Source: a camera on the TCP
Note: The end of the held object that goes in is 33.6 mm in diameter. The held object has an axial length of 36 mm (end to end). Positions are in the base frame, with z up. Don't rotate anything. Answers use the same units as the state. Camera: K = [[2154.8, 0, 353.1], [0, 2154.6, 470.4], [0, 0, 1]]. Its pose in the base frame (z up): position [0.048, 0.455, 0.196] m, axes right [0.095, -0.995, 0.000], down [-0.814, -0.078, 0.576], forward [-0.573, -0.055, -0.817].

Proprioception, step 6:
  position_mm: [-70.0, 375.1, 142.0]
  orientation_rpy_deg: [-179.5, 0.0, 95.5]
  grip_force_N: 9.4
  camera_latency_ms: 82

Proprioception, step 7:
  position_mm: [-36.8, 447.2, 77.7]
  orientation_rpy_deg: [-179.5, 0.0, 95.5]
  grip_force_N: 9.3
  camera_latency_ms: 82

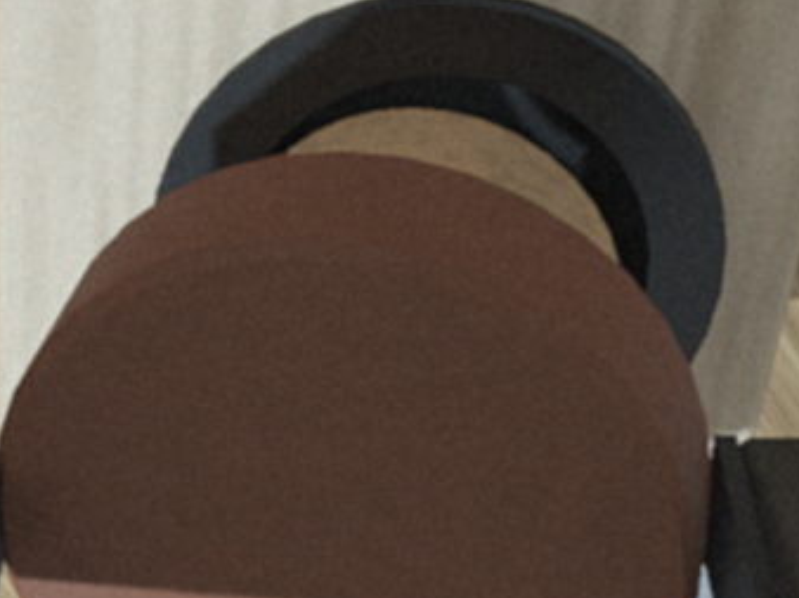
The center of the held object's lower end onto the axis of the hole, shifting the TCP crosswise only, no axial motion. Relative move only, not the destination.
[-0.1, -1.0, 0.0]

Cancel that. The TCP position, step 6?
[-70.0, 375.1, 142.0]

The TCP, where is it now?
[-36.8, 447.2, 77.7]
